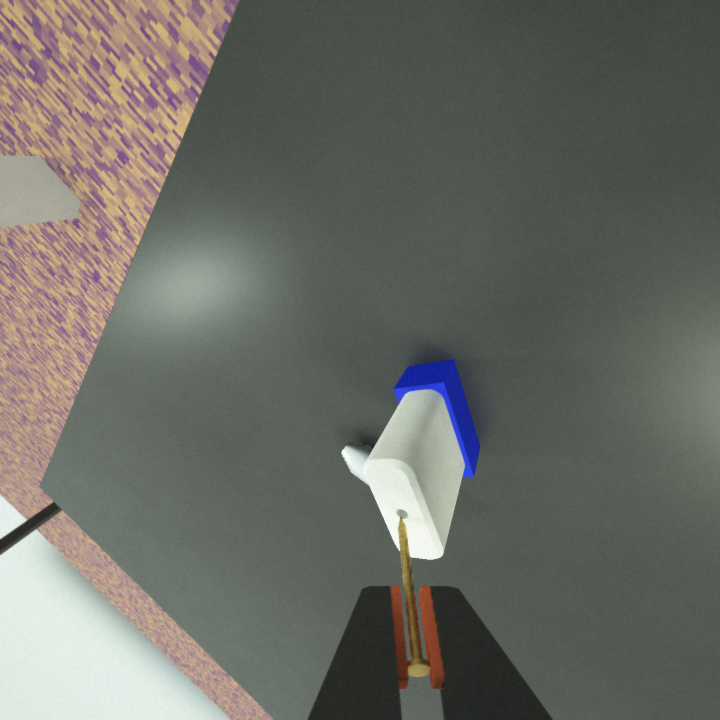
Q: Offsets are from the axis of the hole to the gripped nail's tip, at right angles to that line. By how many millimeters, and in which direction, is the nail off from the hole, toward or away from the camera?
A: 1.2 mm away from the camera

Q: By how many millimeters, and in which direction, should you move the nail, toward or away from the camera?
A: 1.2 mm toward the camera

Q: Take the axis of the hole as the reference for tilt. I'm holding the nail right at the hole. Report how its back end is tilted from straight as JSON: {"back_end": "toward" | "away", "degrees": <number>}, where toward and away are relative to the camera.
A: {"back_end": "toward", "degrees": 5}

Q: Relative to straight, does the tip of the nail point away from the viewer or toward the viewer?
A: away

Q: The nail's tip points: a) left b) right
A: a

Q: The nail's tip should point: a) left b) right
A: b

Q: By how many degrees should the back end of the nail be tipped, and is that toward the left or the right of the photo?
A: 23°, toward the left.
